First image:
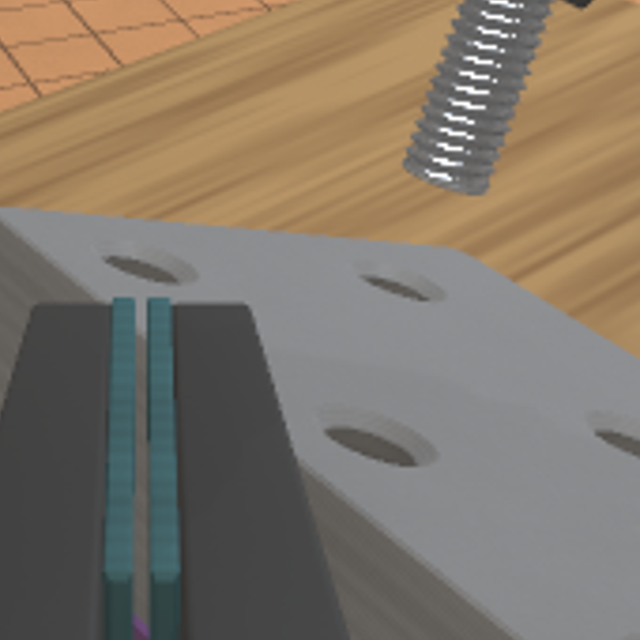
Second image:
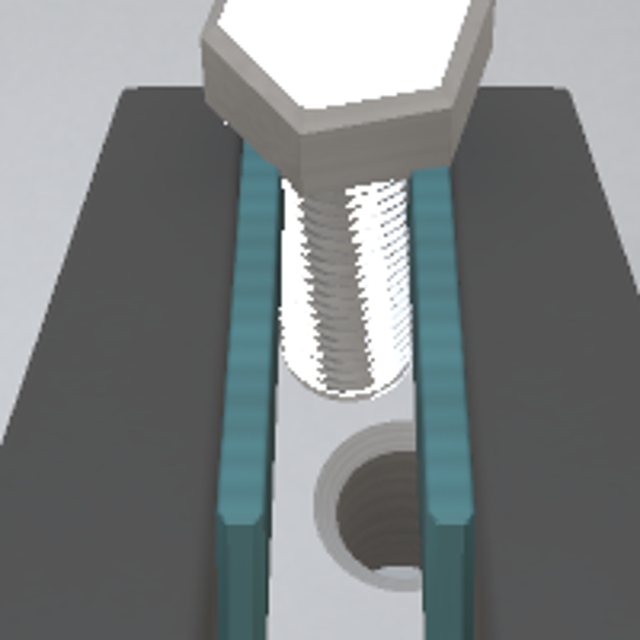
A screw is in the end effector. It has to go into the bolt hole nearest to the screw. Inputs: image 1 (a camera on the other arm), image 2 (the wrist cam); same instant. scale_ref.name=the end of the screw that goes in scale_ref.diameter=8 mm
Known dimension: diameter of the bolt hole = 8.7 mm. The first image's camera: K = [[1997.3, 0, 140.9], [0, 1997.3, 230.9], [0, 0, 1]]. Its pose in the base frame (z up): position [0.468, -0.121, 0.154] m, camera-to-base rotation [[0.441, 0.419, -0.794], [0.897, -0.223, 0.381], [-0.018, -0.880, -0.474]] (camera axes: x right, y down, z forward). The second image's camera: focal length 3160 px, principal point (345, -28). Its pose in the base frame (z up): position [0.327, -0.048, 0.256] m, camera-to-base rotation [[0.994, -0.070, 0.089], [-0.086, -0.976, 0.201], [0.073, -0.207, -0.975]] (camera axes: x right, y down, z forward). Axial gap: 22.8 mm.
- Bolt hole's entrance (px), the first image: (375, 435)
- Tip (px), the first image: (443, 179)
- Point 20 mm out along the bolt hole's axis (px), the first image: (451, 224)
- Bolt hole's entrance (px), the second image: (404, 504)
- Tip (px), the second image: (348, 341)
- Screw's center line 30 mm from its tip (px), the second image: (349, 70)
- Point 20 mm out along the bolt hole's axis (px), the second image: (410, 366)
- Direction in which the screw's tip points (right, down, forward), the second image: [0.00, 0.54, 0.84]
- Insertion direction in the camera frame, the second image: [0.00, 0.54, 0.84]
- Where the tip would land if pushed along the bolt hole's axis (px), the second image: (348, 501)
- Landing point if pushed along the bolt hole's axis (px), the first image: (358, 417)

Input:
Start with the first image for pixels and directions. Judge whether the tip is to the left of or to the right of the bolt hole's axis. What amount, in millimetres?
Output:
Left, 1.9 mm

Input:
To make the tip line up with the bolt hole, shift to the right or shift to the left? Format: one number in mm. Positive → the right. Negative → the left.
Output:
1.9
